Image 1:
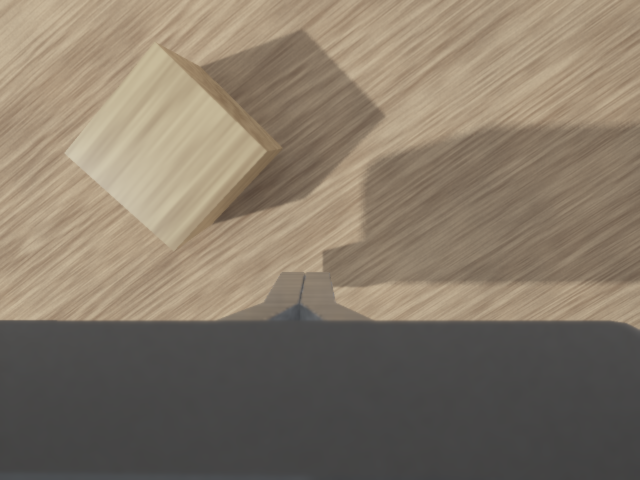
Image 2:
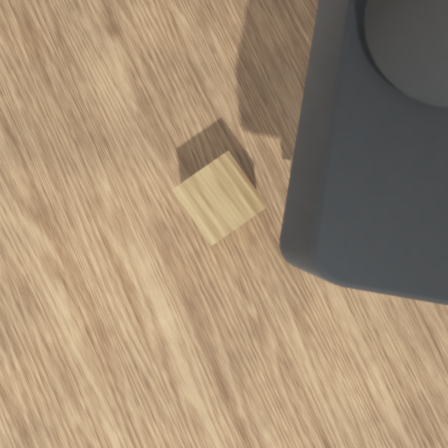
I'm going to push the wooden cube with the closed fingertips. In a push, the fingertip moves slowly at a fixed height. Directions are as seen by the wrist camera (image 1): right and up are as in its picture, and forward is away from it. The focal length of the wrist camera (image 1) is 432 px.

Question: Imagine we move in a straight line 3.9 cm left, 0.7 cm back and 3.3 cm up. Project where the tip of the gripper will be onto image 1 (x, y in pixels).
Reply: (193, 198)

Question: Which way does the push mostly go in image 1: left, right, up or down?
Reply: left

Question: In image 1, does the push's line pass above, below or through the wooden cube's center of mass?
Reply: Below it

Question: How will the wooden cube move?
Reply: It slides, and turns clockwise by about 35° (seen from above).

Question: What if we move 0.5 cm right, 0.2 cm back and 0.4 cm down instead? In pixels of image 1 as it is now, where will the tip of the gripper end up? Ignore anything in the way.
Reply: (319, 303)
